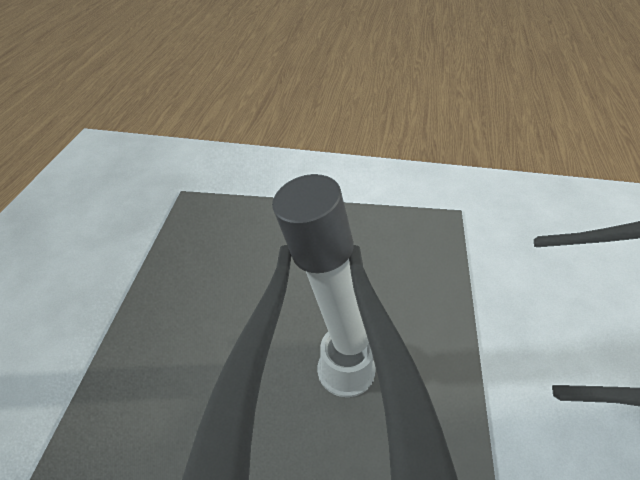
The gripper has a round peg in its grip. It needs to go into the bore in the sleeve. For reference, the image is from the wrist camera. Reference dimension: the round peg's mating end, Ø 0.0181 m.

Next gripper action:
Swing the round peg's rear end 10.8 degrees to the right and 2.1 degrees away from the viewer, pivoting on its bottom. Move the round peg 1.7 mm to the left and 2.2 mm away from the viewer. Then guide it straight in.
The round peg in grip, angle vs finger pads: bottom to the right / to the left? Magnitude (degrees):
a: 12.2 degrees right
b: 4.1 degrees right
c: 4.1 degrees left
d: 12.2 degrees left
a
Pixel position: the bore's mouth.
(347, 347)
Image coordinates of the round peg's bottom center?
(351, 338)
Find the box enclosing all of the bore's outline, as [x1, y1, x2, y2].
[327, 330, 367, 365]
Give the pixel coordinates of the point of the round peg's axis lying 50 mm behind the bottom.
(330, 274)
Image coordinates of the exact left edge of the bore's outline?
(327, 346)
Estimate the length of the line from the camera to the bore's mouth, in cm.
23.8 cm
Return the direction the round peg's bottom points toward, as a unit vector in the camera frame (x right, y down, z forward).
[0.21, 0.67, 0.72]
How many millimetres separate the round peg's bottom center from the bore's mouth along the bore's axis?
12.6 mm
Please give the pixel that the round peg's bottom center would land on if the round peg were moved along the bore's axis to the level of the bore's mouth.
(350, 351)
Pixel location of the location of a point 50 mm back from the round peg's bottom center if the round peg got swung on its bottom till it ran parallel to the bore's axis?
(354, 270)
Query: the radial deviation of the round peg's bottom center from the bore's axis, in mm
2.7 mm
